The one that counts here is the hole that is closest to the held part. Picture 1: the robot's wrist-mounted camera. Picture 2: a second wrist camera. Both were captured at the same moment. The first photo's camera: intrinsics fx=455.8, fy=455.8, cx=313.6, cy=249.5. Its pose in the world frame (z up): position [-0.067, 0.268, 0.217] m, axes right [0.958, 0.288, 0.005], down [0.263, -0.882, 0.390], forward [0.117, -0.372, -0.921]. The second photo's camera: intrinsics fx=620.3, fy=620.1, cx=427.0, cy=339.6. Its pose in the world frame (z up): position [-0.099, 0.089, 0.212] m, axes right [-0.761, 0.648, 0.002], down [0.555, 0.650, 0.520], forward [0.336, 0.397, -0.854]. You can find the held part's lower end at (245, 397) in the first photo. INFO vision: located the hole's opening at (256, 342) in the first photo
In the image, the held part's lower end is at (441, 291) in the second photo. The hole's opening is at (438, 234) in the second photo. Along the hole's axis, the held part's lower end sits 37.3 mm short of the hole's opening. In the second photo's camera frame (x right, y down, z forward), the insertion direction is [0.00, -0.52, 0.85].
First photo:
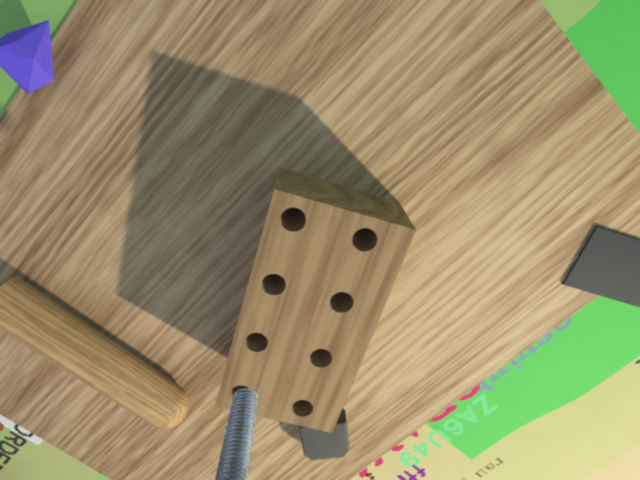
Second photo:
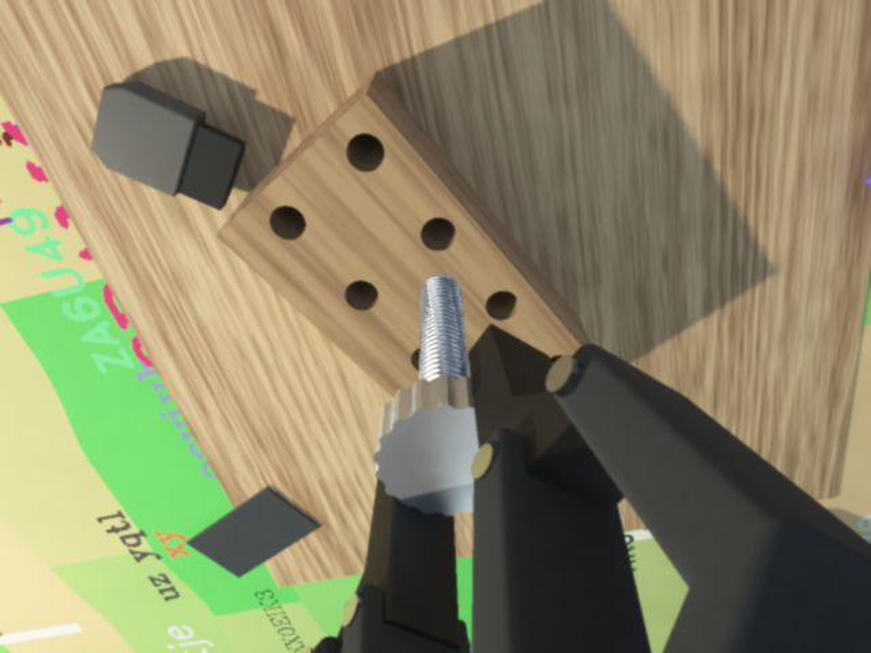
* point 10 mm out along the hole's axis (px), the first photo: (254, 355)
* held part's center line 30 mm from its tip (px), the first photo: (234, 460)
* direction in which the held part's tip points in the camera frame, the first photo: [-0.01, -0.39, 0.92]
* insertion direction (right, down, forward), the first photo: [-0.01, -0.39, 0.92]
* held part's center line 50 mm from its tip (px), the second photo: (445, 422)
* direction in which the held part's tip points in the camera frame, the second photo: [0.00, -0.53, 0.85]
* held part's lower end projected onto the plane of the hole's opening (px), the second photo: (438, 234)
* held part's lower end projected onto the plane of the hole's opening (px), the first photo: (256, 342)

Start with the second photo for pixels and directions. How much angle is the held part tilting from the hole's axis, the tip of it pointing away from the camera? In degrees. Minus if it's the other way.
0
